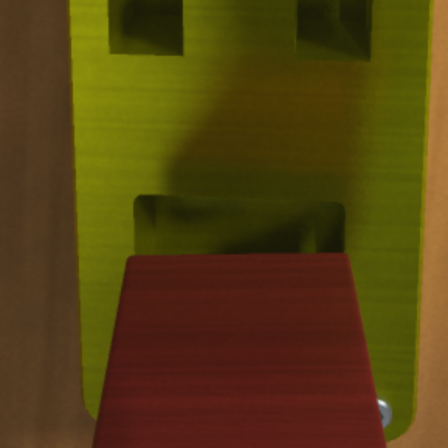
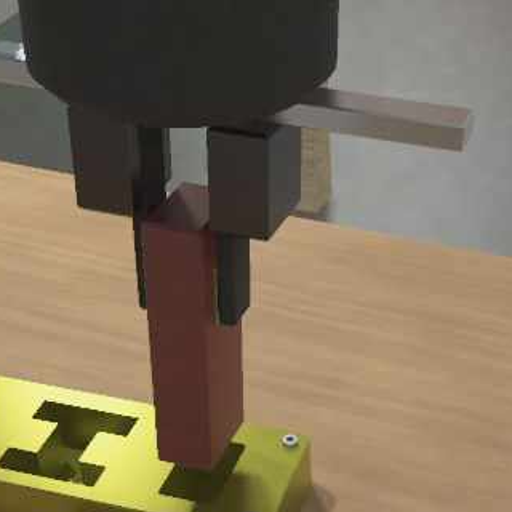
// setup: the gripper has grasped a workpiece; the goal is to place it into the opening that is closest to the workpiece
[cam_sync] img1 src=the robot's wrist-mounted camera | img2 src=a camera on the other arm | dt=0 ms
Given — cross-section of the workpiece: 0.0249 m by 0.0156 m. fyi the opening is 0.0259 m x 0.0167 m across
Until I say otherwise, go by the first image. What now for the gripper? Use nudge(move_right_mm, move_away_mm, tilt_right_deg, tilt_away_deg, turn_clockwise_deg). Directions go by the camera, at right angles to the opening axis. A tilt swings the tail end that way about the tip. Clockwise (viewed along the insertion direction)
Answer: nudge(-0.8, -0.3, -5, -1, 0)
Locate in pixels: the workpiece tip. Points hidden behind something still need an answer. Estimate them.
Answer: (238, 310)
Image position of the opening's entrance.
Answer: (238, 260)
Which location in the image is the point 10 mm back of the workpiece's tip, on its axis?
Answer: (238, 373)
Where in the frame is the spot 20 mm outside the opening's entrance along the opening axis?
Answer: (221, 372)
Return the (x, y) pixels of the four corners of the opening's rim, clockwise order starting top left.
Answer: (133, 193), (345, 202), (342, 325), (135, 315)
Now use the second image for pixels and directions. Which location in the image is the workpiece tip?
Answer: (201, 442)
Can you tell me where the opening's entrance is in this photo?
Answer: (202, 468)
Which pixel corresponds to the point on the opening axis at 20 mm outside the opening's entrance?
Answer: (195, 413)
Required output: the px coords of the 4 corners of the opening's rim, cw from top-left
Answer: (192, 434), (247, 444), (213, 505), (156, 493)
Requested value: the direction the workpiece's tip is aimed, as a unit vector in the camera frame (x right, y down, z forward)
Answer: [-0.03, 0.79, 0.61]
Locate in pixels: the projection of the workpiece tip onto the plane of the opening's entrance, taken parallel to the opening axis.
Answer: (205, 467)
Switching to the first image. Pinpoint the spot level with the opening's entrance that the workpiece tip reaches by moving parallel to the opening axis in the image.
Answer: (245, 263)
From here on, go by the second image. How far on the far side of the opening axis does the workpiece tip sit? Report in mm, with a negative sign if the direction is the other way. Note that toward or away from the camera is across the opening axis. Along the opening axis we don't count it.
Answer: 1
